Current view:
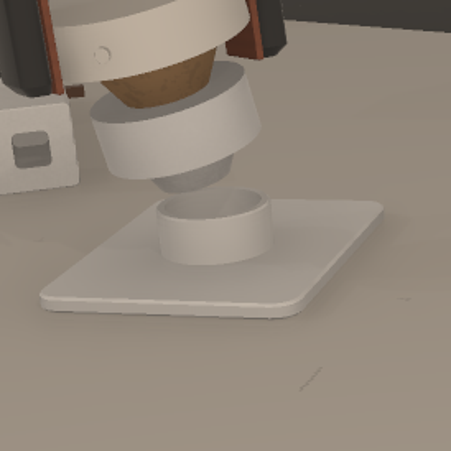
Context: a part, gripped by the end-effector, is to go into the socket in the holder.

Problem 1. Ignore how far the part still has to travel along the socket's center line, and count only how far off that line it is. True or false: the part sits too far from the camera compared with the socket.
False

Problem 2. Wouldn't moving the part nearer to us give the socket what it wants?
No

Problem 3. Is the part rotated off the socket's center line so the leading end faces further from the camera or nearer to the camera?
further

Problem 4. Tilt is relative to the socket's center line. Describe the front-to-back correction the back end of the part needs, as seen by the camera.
Leaning away from the camera

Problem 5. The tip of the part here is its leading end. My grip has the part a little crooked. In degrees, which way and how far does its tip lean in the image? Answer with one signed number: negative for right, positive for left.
-11°
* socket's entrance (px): x=213, y=202
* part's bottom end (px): x=195, y=177
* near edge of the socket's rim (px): x=214, y=216
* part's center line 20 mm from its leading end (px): x=162, y=77
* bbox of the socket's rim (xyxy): [164, 188, 261, 217]
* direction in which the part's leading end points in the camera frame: [0.22, 0.85, 0.47]
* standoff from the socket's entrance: 5.8 mm
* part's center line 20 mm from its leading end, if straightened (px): x=182, y=72
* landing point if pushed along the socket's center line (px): x=199, y=207
